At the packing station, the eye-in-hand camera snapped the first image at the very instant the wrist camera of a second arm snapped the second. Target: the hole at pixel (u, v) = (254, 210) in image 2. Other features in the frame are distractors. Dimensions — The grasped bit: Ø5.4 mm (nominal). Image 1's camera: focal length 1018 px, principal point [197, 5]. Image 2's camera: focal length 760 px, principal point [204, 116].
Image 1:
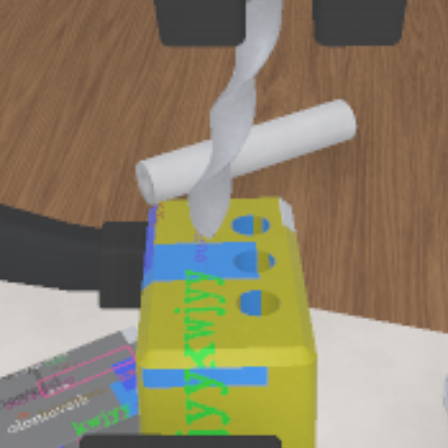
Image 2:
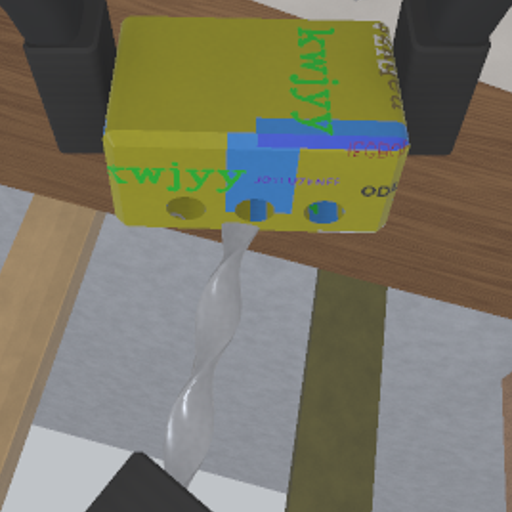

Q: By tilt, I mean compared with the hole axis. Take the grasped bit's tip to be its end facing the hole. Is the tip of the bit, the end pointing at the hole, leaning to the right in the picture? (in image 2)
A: Yes
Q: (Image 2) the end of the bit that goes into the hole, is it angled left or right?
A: right
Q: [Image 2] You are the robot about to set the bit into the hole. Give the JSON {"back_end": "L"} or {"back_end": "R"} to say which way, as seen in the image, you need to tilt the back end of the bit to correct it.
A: {"back_end": "R"}
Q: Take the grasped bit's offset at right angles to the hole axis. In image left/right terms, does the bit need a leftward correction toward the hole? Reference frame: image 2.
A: No
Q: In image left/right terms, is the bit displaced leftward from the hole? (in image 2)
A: Yes
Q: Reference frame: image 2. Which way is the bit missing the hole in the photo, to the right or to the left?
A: It's missing it to the left.
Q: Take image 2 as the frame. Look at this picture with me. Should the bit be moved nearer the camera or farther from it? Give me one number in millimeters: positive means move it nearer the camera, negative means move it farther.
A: -7 mm
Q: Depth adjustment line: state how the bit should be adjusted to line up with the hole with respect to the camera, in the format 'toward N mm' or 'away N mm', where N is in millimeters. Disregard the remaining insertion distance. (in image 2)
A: away 7 mm
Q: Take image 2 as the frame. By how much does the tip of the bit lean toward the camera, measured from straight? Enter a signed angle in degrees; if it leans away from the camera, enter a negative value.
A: 13°
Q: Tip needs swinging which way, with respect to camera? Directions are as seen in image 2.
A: Away from the camera.
